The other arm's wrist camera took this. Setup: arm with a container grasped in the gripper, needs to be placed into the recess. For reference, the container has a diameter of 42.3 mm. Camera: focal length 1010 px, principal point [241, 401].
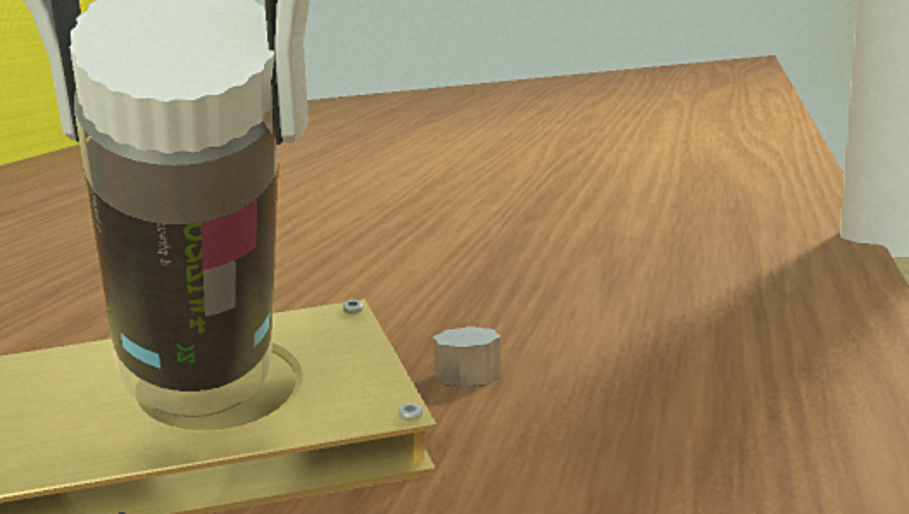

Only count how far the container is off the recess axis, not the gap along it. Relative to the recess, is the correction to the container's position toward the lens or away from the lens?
Away from the lens
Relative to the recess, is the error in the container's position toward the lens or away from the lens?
Toward the lens
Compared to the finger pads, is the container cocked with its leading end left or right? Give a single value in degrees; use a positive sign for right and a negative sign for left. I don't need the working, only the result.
-13
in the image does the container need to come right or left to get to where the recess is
right
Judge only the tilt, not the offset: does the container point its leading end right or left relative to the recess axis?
Left
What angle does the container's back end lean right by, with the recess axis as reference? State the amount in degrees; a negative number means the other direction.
3
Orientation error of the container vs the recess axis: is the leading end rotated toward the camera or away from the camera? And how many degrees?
Away, 20°
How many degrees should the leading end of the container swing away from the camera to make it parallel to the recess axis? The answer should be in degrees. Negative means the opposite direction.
-20
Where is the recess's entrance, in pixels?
[215, 380]
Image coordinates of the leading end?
[193, 358]
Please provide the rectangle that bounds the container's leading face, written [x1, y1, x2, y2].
[123, 306, 263, 415]
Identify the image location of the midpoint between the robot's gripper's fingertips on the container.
[183, 136]
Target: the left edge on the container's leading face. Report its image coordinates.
[123, 364]
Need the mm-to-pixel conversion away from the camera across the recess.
1.9
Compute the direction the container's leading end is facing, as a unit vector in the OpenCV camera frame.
[0.00, 0.59, 0.81]
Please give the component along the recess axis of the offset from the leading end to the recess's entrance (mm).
14.9 mm
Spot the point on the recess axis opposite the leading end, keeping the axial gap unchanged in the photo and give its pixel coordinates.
[210, 335]
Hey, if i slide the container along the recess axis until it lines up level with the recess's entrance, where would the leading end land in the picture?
[199, 403]
